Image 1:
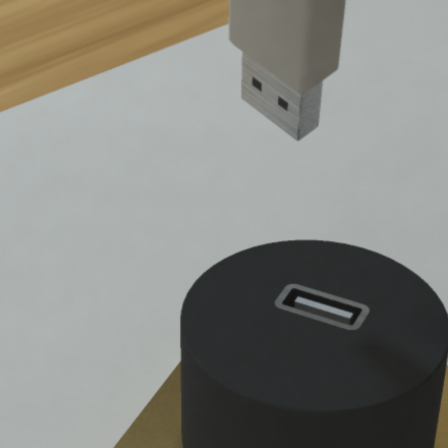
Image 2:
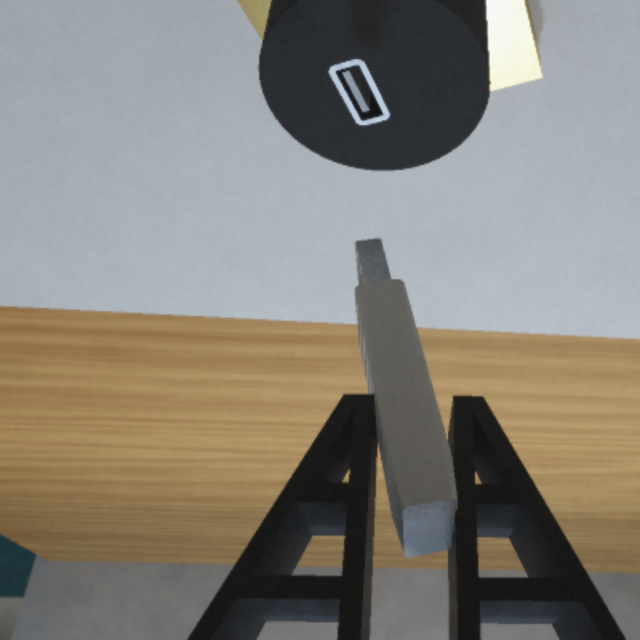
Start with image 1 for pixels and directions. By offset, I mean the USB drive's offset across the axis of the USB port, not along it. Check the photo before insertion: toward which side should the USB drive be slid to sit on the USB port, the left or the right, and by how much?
The right, 8 mm
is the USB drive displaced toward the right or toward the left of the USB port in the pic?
toward the left
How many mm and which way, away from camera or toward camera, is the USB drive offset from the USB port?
3 mm away from the camera.
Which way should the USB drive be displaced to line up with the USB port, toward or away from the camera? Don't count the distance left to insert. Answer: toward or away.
toward
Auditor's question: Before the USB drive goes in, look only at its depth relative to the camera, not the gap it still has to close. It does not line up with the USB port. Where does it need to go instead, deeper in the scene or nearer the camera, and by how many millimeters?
Nearer the camera, 3 mm
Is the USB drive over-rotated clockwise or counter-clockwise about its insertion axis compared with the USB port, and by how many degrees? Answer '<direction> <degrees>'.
clockwise 20.4
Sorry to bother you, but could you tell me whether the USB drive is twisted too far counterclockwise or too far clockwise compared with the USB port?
Clockwise
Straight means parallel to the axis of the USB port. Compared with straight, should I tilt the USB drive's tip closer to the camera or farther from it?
Closer to the camera.
